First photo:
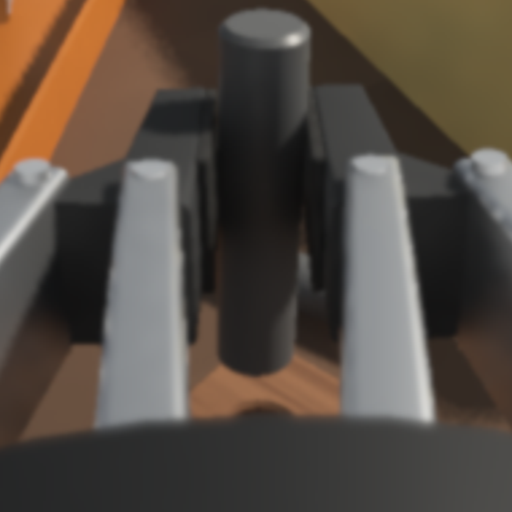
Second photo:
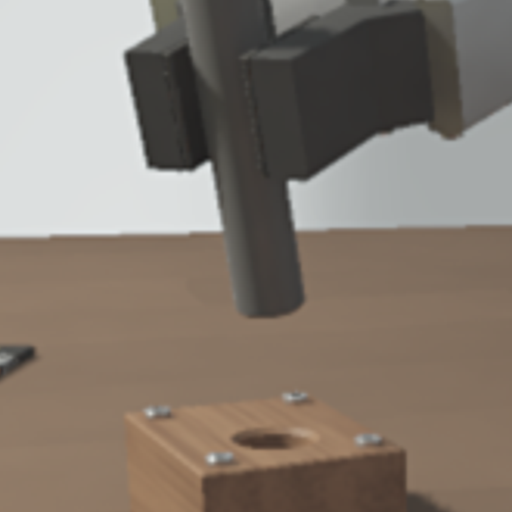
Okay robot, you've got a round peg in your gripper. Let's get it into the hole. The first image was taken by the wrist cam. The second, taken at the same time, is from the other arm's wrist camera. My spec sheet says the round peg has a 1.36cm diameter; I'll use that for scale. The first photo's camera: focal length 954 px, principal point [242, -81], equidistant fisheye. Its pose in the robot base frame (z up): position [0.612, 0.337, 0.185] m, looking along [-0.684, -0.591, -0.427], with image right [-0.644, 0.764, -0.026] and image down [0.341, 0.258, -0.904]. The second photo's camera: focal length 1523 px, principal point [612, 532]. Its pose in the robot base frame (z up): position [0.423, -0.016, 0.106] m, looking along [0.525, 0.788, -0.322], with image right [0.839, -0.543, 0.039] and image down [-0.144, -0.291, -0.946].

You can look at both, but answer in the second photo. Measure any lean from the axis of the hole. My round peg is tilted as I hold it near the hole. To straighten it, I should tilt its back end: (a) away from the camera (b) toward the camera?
a
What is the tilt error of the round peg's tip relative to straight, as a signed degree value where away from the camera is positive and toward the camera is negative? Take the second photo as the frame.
+7.4°
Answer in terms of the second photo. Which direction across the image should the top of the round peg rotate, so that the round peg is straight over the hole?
Right
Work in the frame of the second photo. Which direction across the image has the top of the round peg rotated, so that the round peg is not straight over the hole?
Left
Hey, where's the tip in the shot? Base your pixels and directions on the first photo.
[255, 355]
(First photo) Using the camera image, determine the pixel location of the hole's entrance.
[257, 433]
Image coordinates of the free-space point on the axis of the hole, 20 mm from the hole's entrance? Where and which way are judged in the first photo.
[256, 374]
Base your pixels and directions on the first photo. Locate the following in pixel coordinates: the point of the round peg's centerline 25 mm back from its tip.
[258, 243]
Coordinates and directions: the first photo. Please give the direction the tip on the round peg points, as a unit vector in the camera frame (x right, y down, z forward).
[-0.02, 0.96, 0.27]
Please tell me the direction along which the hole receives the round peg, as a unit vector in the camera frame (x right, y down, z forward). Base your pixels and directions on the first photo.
[0.03, 0.90, 0.43]
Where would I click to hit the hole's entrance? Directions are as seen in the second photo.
[275, 438]
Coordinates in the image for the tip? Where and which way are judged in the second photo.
[271, 308]
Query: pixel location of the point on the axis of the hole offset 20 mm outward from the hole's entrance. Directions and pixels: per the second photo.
[271, 338]
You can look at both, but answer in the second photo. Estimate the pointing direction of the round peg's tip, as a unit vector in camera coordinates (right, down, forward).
[0.05, 0.89, 0.46]
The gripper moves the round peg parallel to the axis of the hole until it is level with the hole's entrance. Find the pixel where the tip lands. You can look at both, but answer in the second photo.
[275, 438]
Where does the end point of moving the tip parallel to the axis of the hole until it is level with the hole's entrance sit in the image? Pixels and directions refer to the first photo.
[257, 434]
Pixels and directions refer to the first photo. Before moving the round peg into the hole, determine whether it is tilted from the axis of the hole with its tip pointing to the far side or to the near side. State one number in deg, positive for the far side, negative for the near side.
-9.8
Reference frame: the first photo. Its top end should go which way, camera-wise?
Toward the camera.
